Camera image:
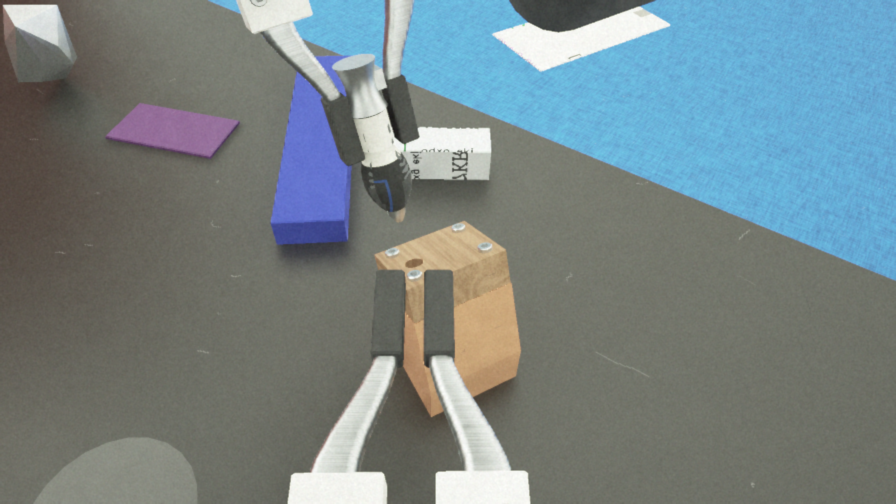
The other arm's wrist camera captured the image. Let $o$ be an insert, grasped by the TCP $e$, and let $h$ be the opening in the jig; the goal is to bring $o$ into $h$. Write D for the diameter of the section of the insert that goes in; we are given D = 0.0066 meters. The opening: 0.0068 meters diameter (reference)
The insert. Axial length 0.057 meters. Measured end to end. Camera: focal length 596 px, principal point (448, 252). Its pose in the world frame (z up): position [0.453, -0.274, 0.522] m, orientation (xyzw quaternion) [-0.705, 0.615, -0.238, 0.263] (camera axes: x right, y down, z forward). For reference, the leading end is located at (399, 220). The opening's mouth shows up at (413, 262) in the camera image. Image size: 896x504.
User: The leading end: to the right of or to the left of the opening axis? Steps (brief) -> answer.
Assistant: Leading end at (399, 220), opening at (413, 262)
Gap along the axis ≈ 17.0 mm
Pushed straight in, it lands at (408, 261)
Its miss has a component of 4.5 px to the left
Scale that way ≈ 2.75 px/mm
Offset = 4.5 / 2.75 = 1.6 mm
So: Left
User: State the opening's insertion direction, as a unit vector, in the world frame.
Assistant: [-0.31, -0.22, -0.93]
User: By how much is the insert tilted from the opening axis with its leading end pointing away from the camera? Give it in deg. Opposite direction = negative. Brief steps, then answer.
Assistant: If it were straight, the insert would be seen about 66° from end-on
It's seen about 59° from end-on
Its back end leans 66 - 59 = 7° nearer to the camera, so its leading end points further from the camera
So: 7
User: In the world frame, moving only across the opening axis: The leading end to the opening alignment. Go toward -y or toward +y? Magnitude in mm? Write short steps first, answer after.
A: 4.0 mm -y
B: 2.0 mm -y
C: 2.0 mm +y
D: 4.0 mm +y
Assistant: Move to the right ≈ 1.6 mm, along [0.33, -0.94, 0.11]
Move further from the camera ≈ -1.7 mm, along [0.89, 0.28, -0.36]
y: 1.6 × -0.94 + -1.7 × 0.28 = -2.0 mm
So: B
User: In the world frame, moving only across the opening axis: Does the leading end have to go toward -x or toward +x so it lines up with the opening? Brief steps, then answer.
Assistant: Move to the right ≈ 1.6 mm, along [0.33, -0.94, 0.11]
Move further from the camera ≈ -1.7 mm, along [0.89, 0.28, -0.36]
x: 1.6 × 0.33 + -1.7 × 0.89 = -1.0 mm
So: -x
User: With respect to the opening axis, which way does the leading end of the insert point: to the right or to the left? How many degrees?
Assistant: Right, 3°
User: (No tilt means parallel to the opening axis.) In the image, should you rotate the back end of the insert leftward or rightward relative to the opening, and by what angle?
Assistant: Rightward, 3°
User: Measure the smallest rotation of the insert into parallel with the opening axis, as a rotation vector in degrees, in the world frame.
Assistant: [0, 7, -2]
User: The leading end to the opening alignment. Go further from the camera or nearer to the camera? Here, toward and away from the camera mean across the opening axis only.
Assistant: Nearer
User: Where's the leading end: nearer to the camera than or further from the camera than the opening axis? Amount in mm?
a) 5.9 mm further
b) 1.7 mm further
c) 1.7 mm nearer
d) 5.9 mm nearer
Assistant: b
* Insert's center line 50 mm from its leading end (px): (359, 84)
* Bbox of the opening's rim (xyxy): [404, 257, 423, 267]
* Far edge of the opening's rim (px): (412, 258)
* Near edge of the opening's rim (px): (414, 267)
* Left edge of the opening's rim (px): (404, 264)
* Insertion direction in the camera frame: [0.17, 0.86, 0.47]
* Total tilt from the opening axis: 7°
